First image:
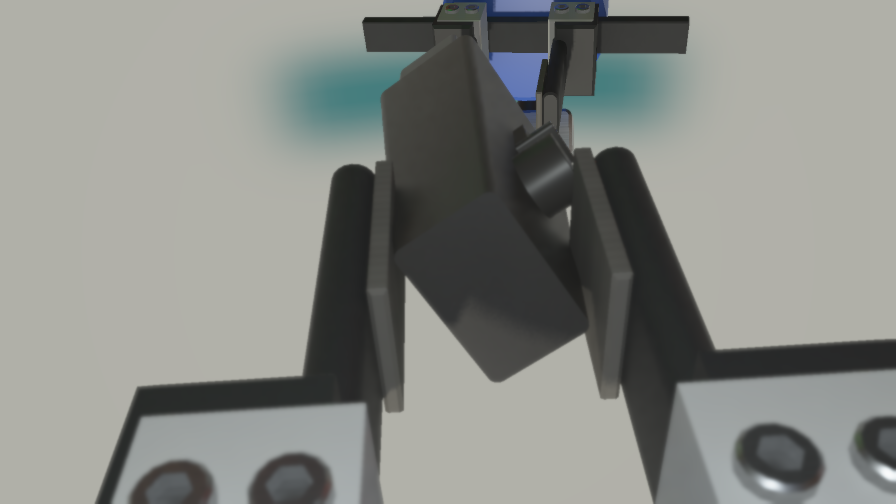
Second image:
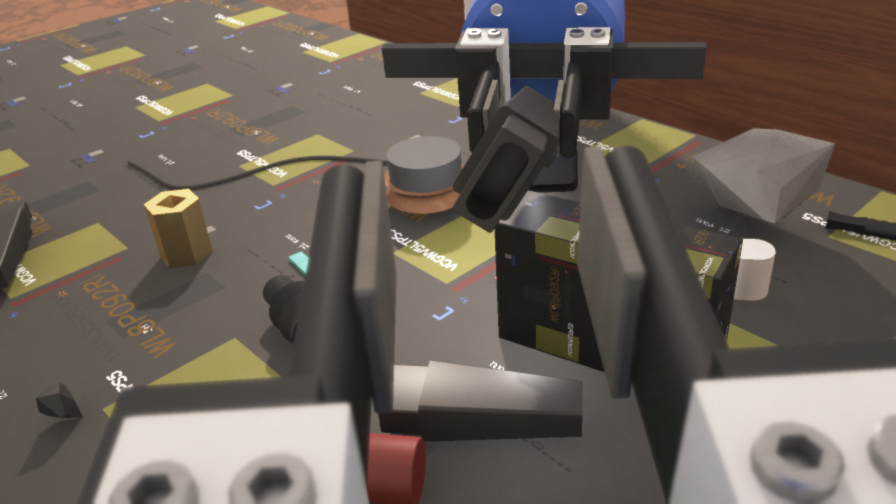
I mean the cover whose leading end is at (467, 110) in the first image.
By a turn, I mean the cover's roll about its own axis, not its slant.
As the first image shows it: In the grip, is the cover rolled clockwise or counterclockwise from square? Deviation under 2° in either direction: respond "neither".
Counterclockwise
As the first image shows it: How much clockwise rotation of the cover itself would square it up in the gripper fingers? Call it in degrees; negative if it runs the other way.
32
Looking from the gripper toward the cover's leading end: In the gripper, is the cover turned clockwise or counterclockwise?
Counterclockwise
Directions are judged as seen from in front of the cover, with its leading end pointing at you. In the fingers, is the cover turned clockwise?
Yes
